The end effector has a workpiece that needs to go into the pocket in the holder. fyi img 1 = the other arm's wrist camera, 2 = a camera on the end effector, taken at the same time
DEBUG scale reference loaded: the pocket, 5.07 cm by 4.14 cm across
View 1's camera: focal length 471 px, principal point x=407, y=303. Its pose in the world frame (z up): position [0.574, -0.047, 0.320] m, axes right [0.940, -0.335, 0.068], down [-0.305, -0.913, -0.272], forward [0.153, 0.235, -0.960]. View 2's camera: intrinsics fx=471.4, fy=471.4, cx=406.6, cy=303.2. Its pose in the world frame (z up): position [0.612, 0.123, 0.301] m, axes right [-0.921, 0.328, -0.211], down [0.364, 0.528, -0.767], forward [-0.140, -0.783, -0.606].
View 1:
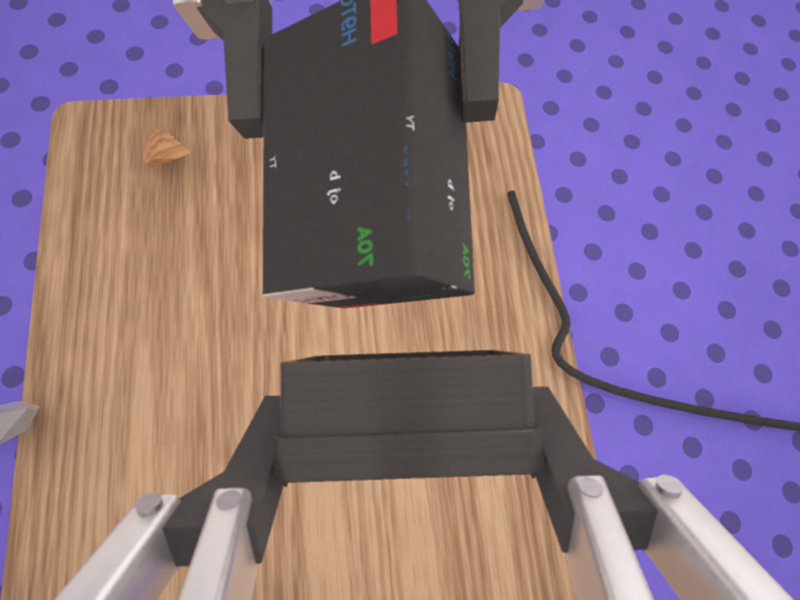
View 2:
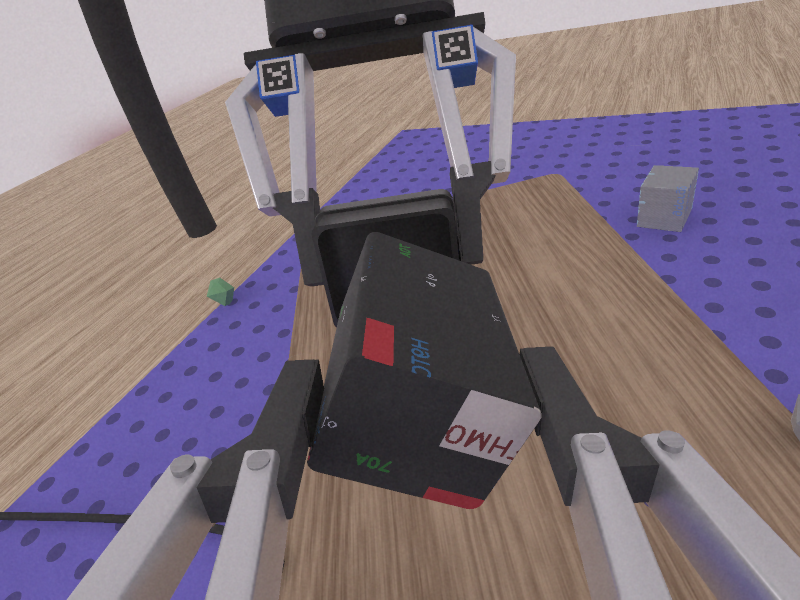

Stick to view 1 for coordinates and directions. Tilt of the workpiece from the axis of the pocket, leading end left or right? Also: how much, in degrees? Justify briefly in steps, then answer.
Leading end at x=372, y=295
50 mm back along its center line: x=367, y=118
If it were straight, that would be at x=367, y=113
The difference has a component of 0.4 px right
At about 3.62 px/mm, that's 0.4 / 3.62 = 0.1 mm
Its rear end leans asin(0.1 / 50) = 0° that way
Final answer: 0°

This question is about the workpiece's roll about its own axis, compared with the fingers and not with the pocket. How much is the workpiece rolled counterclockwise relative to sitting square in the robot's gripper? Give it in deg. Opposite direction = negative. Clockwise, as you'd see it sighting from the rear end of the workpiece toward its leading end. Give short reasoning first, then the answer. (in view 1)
Across its leading end, its midline runs from x=305, y=303 to x=451, y=286
Square in the fingers, that would run from x=287, y=299 to x=459, y=291
So it's rolled about 24° clockwise
Final answer: -24

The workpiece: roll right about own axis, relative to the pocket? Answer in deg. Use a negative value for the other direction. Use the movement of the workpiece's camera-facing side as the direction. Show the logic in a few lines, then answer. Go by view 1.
Across its leading end, its midline runs from x=305, y=303 to x=451, y=286
Matched to the pocket, that would run from x=285, y=298 to x=458, y=293
So it's rolled about 29° left
Final answer: -29

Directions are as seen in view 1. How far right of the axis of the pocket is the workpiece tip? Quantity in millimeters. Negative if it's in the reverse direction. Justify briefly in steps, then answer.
Leading end at x=372, y=295, pocket at x=405, y=355
Gap along the axis ≈ 15.8 mm
Pushed straight in, it lands at x=373, y=355
Its miss has a component of 32.0 px left
Scale that way ≈ 3.85 px/mm
Offset = 32.0 / 3.85 = 8.3 mm
Final answer: -8.3

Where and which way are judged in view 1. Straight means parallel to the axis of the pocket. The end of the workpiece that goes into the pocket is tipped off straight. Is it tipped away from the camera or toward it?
toward

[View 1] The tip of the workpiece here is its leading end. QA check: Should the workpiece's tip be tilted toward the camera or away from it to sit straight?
The tip should be tilted 3° away from the camera.

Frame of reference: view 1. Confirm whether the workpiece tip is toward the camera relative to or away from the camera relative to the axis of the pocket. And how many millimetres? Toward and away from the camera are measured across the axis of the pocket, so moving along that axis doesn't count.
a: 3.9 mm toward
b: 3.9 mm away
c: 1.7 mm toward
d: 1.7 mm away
b

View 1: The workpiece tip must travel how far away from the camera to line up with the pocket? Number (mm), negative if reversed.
-3.9
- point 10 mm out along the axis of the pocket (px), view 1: x=404, y=316
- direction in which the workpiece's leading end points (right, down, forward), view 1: [0.03, 0.99, -0.13]
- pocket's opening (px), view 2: x=390, y=272
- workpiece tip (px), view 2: x=413, y=294
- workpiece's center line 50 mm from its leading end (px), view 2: x=418, y=382
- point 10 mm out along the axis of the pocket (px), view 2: x=389, y=282
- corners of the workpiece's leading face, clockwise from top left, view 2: x=369, y=228, x=493, y=272, x=451, y=352, x=338, y=316
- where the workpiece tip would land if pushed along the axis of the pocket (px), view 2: x=413, y=277
